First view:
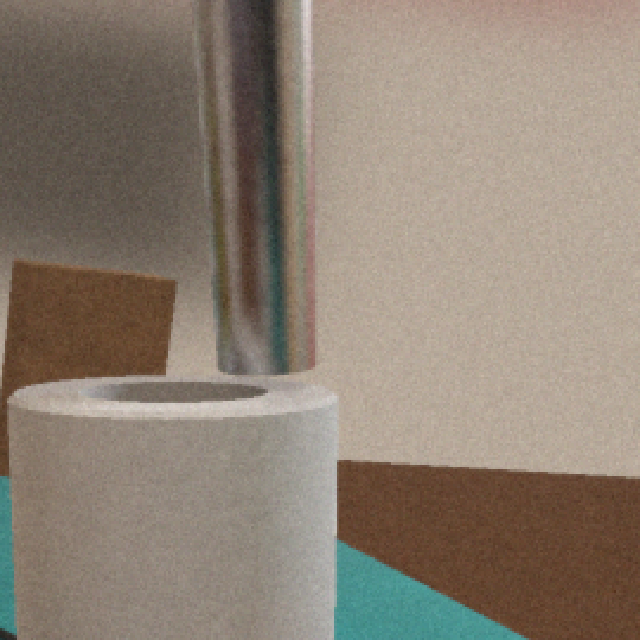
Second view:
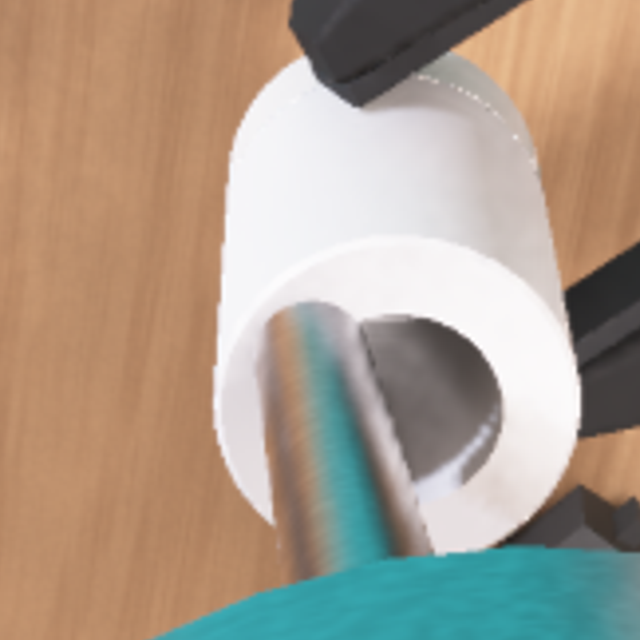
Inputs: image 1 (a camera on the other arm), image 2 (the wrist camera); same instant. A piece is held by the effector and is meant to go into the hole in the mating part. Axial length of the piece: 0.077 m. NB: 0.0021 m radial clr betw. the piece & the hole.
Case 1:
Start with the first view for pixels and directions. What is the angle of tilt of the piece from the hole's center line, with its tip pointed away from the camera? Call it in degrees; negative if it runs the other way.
5
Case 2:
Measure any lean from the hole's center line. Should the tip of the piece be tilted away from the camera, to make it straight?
No
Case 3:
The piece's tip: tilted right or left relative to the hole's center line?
Right
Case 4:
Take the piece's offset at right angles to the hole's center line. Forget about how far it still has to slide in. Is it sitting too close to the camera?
No
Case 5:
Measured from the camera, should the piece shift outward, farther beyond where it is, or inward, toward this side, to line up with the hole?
Inward
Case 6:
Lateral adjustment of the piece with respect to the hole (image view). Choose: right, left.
Left
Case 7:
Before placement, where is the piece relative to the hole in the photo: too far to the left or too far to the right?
It's too far to the right.
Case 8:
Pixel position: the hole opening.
(173,391)
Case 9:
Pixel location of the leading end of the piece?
(267,366)
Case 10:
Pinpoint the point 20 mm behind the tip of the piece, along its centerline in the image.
(254,50)
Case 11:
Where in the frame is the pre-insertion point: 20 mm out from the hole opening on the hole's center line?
(170,71)
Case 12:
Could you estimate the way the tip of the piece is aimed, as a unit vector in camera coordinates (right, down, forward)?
[0.05, 0.94, 0.34]
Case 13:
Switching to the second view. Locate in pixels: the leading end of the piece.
(311,354)
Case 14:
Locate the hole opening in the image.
(398,412)
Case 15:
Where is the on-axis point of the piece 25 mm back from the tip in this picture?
(358,567)
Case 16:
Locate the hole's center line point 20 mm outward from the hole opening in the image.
(408,580)
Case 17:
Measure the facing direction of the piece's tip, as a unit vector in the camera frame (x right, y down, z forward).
[-0.18, -0.56, 0.81]
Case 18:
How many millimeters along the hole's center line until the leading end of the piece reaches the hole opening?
1 mm
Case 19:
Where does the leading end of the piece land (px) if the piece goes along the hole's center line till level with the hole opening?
(311,344)
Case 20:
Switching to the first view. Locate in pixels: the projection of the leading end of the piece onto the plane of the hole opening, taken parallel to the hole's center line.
(267,387)
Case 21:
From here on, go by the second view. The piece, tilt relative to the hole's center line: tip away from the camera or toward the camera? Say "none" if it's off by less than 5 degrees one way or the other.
none
